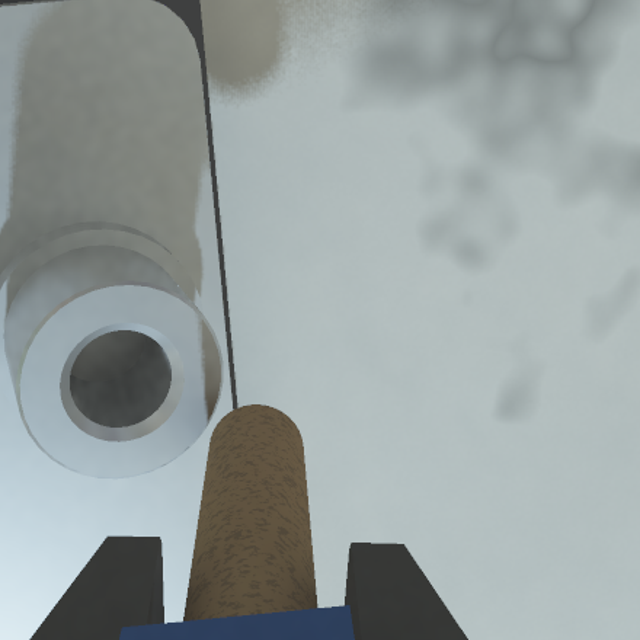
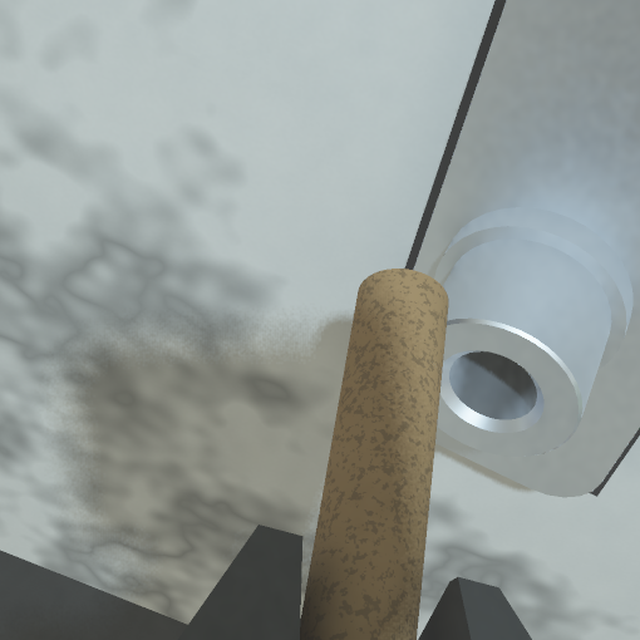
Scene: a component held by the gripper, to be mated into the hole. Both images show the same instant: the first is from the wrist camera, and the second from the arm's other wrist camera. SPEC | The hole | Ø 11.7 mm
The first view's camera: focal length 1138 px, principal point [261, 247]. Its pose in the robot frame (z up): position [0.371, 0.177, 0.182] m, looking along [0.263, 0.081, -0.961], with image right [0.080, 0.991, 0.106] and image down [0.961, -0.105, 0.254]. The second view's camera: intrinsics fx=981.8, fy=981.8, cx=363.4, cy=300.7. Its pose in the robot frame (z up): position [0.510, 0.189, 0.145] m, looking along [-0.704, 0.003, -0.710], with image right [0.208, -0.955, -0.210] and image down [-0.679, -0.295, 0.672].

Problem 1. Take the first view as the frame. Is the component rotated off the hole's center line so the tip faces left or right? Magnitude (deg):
right, 17.0°
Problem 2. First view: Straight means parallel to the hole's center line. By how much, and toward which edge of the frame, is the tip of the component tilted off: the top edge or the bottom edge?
4.0° toward the bottom edge
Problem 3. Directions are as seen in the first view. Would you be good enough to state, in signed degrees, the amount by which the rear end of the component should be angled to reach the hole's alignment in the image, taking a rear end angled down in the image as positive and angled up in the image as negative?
+4.0°
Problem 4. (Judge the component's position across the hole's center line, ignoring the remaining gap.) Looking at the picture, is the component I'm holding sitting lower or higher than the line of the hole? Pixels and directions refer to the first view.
lower
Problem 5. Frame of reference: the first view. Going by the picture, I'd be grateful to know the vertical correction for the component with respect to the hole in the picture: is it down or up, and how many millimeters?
Up, 9.2 mm
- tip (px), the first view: [256, 449]
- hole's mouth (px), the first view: [123, 382]
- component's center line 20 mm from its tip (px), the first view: [254, 520]
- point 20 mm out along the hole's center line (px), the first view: [159, 454]
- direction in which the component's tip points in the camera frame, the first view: [0.01, -0.17, 0.99]
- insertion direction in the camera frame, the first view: [-0.29, -0.23, 0.93]
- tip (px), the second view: [403, 299]
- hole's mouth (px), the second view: [489, 392]
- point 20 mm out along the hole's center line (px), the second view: [437, 511]
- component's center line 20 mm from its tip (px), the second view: [383, 440]
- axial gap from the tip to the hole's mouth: 1.8 mm
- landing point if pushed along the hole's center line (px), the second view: [408, 290]
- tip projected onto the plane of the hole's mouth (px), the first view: [251, 443]
